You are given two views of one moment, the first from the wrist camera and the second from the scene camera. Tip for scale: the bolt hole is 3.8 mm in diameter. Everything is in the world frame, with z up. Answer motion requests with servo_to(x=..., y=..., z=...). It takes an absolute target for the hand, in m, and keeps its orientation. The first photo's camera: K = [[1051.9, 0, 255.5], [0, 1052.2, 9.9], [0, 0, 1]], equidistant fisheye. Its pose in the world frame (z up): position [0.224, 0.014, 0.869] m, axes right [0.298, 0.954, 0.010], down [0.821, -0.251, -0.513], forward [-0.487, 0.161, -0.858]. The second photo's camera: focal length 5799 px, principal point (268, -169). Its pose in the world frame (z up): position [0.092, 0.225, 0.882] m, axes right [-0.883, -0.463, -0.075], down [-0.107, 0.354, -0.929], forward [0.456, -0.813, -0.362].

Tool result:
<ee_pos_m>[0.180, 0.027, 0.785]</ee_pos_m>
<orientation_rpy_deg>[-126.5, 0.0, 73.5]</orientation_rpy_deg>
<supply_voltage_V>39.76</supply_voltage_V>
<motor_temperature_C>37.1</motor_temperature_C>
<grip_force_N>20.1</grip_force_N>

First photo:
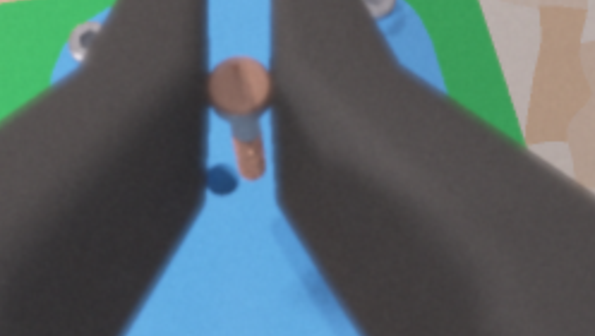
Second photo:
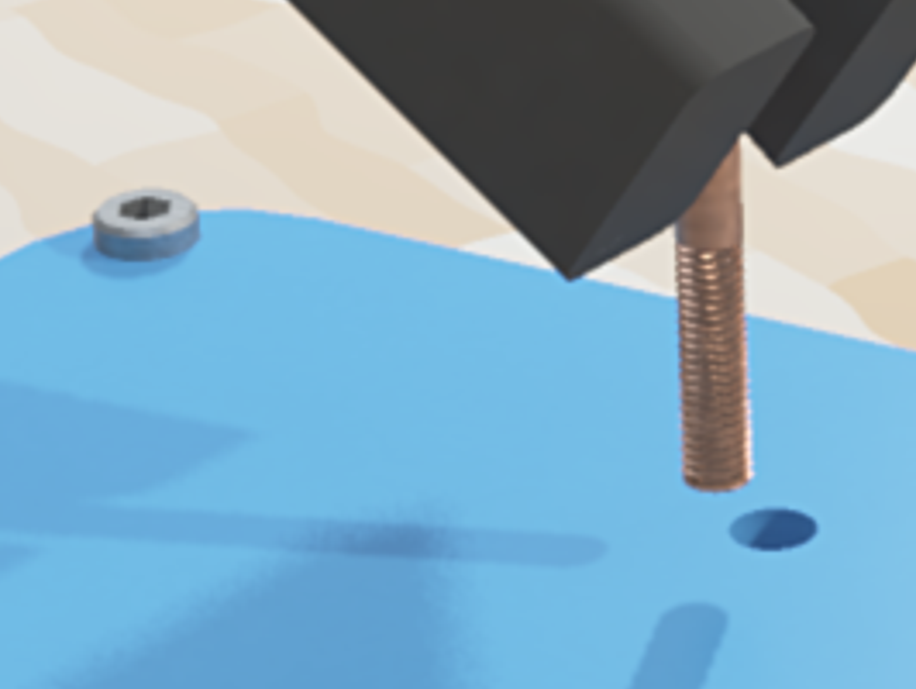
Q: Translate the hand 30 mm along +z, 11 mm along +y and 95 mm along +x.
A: servo_to(x=0.275, y=0.038, z=0.815)
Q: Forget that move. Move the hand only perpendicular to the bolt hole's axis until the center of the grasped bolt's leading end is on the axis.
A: servo_to(x=0.179, y=0.024, z=0.785)
